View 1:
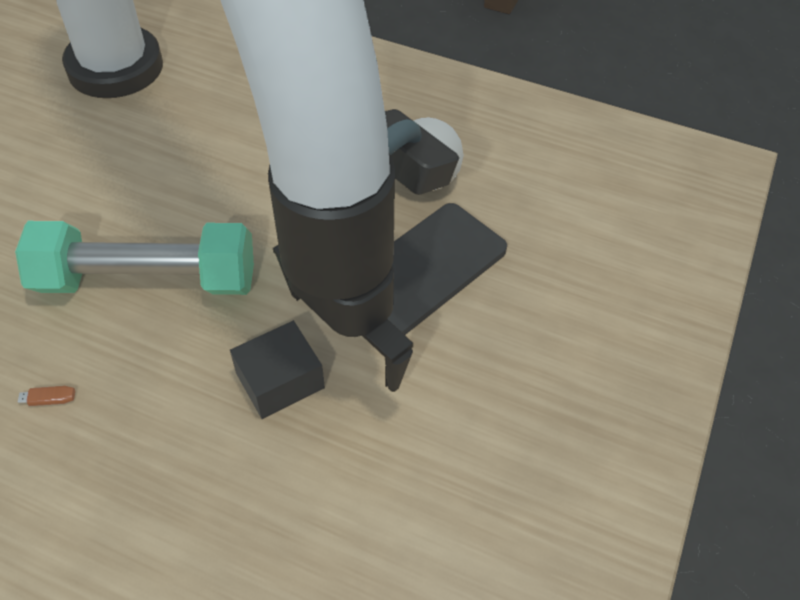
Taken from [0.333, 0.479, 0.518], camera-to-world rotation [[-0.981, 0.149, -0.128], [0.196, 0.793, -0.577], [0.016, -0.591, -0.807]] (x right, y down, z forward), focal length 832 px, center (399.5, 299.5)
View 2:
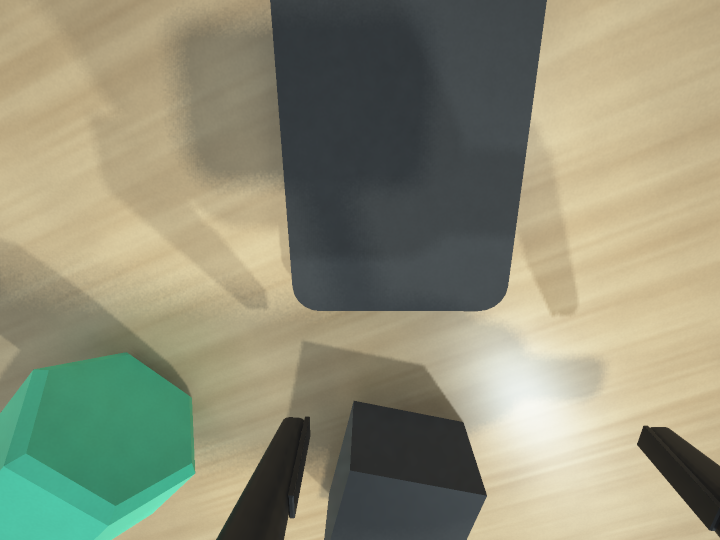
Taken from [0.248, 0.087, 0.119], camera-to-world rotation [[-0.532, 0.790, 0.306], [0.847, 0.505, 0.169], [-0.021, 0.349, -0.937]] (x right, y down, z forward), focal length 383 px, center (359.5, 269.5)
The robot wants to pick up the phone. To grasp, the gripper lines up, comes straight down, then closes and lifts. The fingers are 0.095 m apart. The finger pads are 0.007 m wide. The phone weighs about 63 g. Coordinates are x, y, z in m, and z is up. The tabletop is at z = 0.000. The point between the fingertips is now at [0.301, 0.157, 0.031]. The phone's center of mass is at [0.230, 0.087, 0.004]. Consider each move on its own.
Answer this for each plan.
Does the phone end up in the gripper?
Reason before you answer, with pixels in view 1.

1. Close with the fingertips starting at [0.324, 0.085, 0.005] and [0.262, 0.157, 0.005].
Open fingertips: [300, 286] and [397, 350]
Their height above the table: 0.005 m
Way in: clear.
The fingers overlap it by 0.003 m from their tips.
They meet a corner or a slope.
That's too steep for friction to hold.
Answer: No

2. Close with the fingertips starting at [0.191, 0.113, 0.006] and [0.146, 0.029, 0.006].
Open fingertips: [476, 288] and [503, 201]
Their height above the table: 0.006 m
Way in: clear.
The fingers overlap it by 0.002 m from their tips.
They meet a corner or a slope.
That's too steep for friction to hold.
Answer: No

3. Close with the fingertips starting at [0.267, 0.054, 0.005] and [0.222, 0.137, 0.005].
Open fingertips: [365, 245] and [444, 320]
Their height above the table: 0.005 m
Way in: clear.
The fingers overlap it by 0.003 m from their tips.
Width at the pads: 0.067 m
Once gripped, the pads press on it head-on.
Weight: about 63 g
Center of mass: [419, 271], 0.017 m horizontally from the middle of where it's gripped
The pads can hold that.
Answer: Yes

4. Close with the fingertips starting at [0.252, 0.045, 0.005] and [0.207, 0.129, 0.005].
Open fingertips: [382, 234] and [461, 308]
Their height above the table: 0.005 m
Way in: clear.
The fingers overlap it by 0.003 m from their tips.
Width at the pads: 0.067 m
Once gripped, the pads press on it about 5° from head-on.
Weight: about 63 g
Center of mass: [419, 271], 0.001 m horizontally from the middle of where it's gripped
The pads can hold that.
Answer: Yes

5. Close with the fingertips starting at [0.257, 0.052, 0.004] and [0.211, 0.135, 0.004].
Open fingertips: [378, 242] and [458, 316]
Their height above the table: 0.004 m
Way in: clear.
The fingers overlap it by 0.004 m from their tips.
Width at the pads: 0.067 m
Once gripped, the pads press on it head-on.
Weight: about 63 g
Center of mass: [419, 271], 0.006 m horizontally from the middle of where it's gripped
The pads can hold that.
Answer: Yes

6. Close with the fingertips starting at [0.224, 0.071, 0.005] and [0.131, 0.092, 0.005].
Open fingertips: [423, 253] and [542, 257]
Their height above the table: 0.005 m
Way in: a finger hits the phone at [422, 248].
Answer: No
